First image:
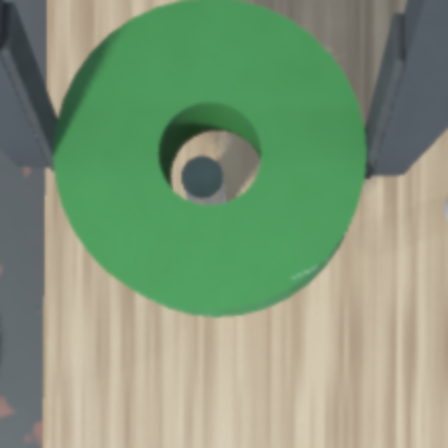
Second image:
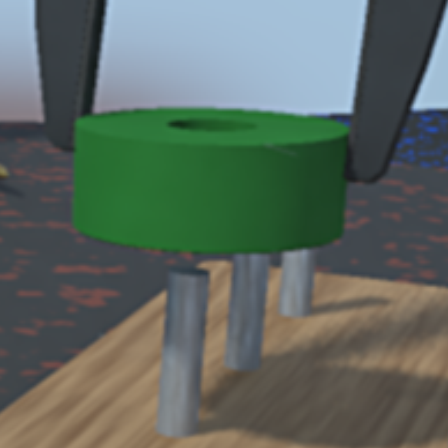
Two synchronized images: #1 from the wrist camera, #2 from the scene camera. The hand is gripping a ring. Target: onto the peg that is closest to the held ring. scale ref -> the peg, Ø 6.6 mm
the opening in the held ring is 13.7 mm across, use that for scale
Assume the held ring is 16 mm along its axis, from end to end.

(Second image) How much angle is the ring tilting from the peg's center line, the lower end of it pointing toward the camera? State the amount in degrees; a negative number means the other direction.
0
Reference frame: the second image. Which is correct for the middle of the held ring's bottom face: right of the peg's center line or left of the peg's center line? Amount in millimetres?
2.2 mm right
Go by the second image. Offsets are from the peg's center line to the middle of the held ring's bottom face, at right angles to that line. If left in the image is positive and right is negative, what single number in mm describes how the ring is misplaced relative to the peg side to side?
-2.2 mm
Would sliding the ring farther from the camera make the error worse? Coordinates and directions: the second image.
No
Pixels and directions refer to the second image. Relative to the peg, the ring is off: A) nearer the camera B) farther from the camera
A
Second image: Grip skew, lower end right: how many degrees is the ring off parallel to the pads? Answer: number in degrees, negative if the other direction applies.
2
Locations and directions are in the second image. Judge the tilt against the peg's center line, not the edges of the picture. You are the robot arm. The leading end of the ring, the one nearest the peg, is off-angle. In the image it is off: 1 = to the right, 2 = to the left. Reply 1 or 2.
1
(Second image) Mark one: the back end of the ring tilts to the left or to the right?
left
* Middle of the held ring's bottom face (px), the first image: (217, 177)
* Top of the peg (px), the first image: (202, 177)
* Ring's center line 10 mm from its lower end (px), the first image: (212, 162)
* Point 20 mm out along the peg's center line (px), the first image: (195, 148)
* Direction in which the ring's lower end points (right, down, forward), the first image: [0.00, 0.01, 1.00]
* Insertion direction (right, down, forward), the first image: [-0.04, 0.02, 1.00]
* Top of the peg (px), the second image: (189, 270)
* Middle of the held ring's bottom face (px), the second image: (207, 228)
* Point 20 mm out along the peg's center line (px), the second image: (199, 143)
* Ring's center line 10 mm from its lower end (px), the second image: (210, 163)
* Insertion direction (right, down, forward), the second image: [-0.05, 0.96, 0.28]
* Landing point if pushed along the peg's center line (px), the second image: (203, 274)
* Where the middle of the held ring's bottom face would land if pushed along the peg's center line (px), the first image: (219, 186)
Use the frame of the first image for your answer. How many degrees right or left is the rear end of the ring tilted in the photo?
2° left.
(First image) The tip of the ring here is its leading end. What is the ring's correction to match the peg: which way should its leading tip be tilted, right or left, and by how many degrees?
Left, 2 degrees
